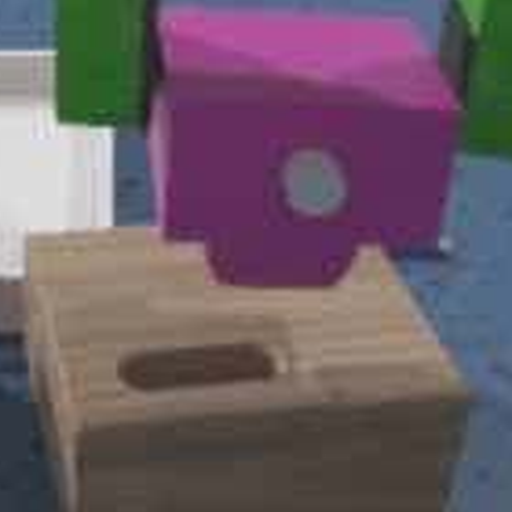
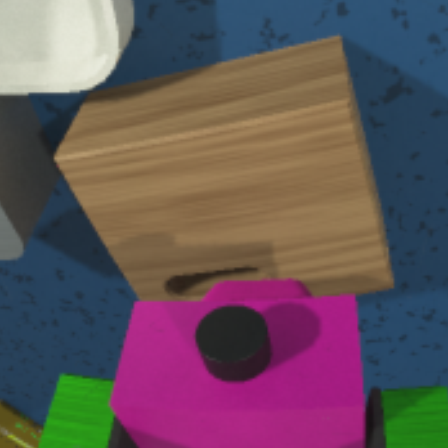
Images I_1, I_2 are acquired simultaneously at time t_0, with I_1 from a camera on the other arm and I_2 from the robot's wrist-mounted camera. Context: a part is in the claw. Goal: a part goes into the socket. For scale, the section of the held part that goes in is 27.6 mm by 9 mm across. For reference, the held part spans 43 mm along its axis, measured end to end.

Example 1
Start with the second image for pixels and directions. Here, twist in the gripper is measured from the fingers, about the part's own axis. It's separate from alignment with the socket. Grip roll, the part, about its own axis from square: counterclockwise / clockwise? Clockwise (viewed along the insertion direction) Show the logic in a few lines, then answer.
Across its tip, its midline runs from (213, 291) to (305, 287)
Square in the fingers, that would run from (212, 288) to (305, 290)
So it's rolled about 6° counterclockwise
So: counterclockwise

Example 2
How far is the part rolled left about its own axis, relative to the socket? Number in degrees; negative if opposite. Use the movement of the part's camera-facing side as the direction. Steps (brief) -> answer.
Across its tip, its midline runs from (213, 291) to (305, 287)
Matched to the socket, that would run from (215, 295) to (304, 282)
So it's rolled about 9° right
So: -9

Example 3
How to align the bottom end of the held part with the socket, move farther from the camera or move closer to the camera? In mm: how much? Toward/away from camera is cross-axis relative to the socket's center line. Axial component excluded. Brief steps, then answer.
The second image: tip at (258, 289), socket at (216, 285)
The first image: tip at (277, 277), socket at (201, 365)
Let g be the gap along the axis, d the offset away from the second image's camera, and s the offset to the right in the second image
s ≈ 10.9 mm
In the second image it looks -0.3 mm out along the axis: 0.78 g + 0.63 d - 0.03 s = -0.3
In the first image it looks 16.8 mm out along the axis: 0.81 g - 0.59 d - 0.05 s = 16.8
Solving: g = 11.3 mm, d = -13.9 mm
So: farther, 13.9 mm

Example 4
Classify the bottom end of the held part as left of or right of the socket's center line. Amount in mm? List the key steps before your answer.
Tip at (258, 289), socket at (216, 285)
Gap along the axis ≈ 11.4 mm
Pushed straight in, it lands at (261, 255)
Its miss has a component of 41.7 px right
Scale that way ≈ 3.82 px/mm
Offset = 41.7 / 3.82 = 10.9 mm
So: right, 10.9 mm
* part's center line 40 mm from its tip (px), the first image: (299, 71)
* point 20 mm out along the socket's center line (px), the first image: (209, 269)
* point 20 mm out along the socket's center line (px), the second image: (208, 344)
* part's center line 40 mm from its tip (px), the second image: (248, 438)
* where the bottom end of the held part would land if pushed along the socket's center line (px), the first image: (271, 329)

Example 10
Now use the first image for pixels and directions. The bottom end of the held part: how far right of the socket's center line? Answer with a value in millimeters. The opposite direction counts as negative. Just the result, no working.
11.7

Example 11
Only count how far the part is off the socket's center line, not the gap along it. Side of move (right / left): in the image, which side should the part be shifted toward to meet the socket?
Left

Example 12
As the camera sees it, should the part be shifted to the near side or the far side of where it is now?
the near side

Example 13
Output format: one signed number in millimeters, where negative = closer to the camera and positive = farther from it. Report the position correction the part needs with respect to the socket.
-13.4
